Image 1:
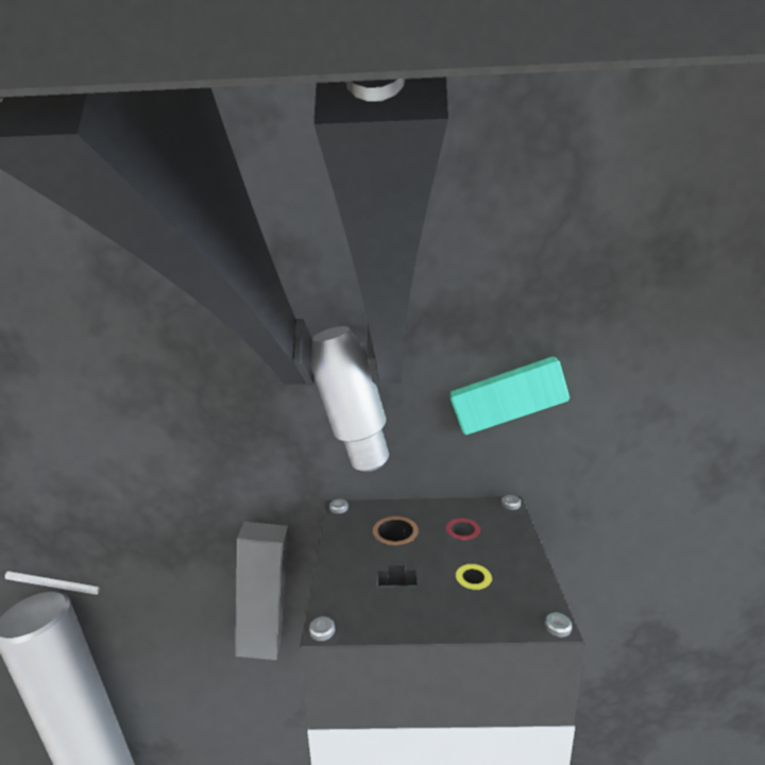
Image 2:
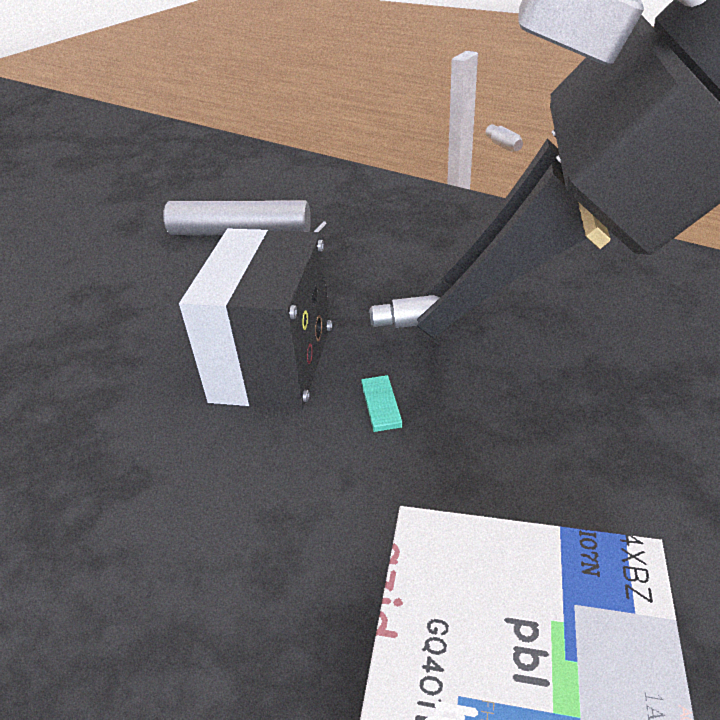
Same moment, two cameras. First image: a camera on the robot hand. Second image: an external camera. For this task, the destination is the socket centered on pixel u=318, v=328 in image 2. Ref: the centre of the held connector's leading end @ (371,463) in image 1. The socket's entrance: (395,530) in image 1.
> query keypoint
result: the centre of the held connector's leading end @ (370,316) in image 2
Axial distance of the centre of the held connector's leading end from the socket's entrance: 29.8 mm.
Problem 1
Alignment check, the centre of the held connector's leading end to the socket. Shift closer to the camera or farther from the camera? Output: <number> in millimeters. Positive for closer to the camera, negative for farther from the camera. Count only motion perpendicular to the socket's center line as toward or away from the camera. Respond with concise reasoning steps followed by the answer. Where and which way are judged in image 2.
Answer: Image 2: tip at (370,316), socket at (318,328)
Image 1: tip at (371,463), socket at (395,530)
Let g be the gap along the axis, d the offset away from image 2's camera, and s the offset downward in image 2
s ≈ -8.4 mm
In image 2 it looks 29.6 mm out along the axis: 0.97 g + 0.23 d = 29.6
In image 1 it looks -7.1 mm across the axis (right is positive): -0.79 d + 0.61 s = -7.1
Solving: g = 29.9 mm, d = 2.5 mm
Answer: 2.5

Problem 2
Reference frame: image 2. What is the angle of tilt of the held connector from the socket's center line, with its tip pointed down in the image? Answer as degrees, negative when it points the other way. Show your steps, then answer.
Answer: Tip at (370,316)
30 mm back along its center line: (421,310)
If it were straight, that would be at (421,319)
The difference has a component of 8.7 px up in the image
At about 1.72 px/mm, that's 8.7 / 1.72 = 5.1 mm
Its back end leans asin(5.1 / 30) = 10° that way, so its tip points down in the image
Answer: 10

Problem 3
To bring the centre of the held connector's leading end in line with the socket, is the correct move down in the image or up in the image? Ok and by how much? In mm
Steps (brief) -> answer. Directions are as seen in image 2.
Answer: Tip at (370,316), socket at (318,328)
Gap along the axis ≈ 29.8 mm
Pushed straight in, it lands at (320,313)
Its miss has a component of 14.3 px up in the image
Scale that way ≈ 1.69 px/mm
Offset = 14.3 / 1.69 = 8.5 mm
Answer: 8.5 mm down

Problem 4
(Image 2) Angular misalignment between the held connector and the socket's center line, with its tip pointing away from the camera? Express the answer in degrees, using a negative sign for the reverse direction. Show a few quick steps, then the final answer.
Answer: If it were straight, the held connector would be seen about 81° from end-on
It's seen about 90° from end-on
Its back end leans 90 - 81 = 9° farther from the camera, so its tip points closer to the camera
Answer: -9
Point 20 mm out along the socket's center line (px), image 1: (394,480)
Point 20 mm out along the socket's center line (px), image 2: (352,330)
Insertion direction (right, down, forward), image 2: [-0.99, -0.06, 0.16]
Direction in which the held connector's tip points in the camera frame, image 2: [-0.99, 0.11, 0.01]
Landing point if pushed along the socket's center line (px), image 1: (374,540)

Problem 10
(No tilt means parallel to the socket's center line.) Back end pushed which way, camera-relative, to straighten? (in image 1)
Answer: Away from the camera.

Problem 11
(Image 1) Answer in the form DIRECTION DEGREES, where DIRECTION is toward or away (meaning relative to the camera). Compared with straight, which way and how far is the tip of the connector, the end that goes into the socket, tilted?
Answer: away 2
